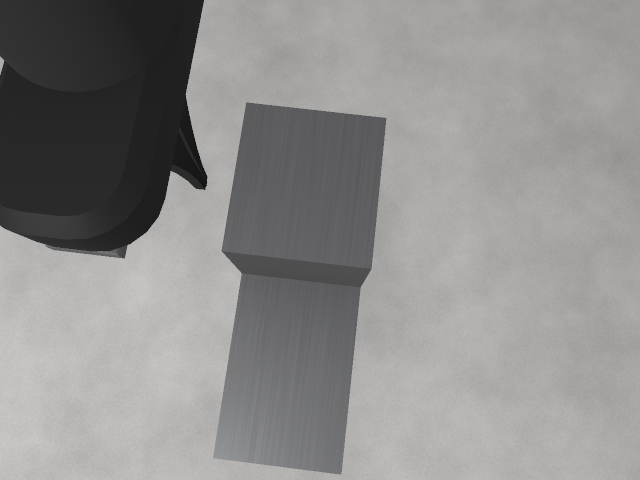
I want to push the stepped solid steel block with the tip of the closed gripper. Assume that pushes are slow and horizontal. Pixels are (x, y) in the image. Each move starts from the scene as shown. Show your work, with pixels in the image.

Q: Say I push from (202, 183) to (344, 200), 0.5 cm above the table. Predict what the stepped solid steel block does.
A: Center of mass: (304, 242)
Looking along the push, its line passes 3.0 cm left of the center of mass.
Pushing on the left turns it clockwise.
Answer: It slides, and turns clockwise by about 30° (seen from above).

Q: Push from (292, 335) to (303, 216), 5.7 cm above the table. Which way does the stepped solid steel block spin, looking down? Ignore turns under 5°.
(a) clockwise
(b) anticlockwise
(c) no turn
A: Center of mass: (304, 242)
The line of the push goes through the center of mass.
That leaves almost no lever to turn it.
Answer: c

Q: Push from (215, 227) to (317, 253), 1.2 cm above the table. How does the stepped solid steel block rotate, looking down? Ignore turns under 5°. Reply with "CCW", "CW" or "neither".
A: Center of mass: (304, 242)
The line of the push goes through the center of mass.
That leaves almost no lever to turn it.
Answer: neither

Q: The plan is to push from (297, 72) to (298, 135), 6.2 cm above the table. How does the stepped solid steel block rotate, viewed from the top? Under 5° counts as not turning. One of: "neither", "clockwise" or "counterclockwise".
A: Center of mass: (304, 242)
Looking along the push, its line passes 0.1 cm right of the center of mass.
That leaves almost no lever to turn it.
Answer: neither

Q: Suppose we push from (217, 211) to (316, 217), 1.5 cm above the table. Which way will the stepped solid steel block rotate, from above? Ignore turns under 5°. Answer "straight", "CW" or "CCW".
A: Center of mass: (304, 242)
Looking along the push, its line passes 1.6 cm left of the center of mass.
Pushing on the left turns it clockwise.
Answer: CW

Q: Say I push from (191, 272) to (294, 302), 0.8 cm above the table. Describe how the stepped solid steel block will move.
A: Center of mass: (304, 242)
Looking along the push, its line passes 2.7 cm right of the center of mass.
Pushing on the right turns it counterclockwise.
Answer: It slides, and turns counterclockwise by about 20° (seen from above).
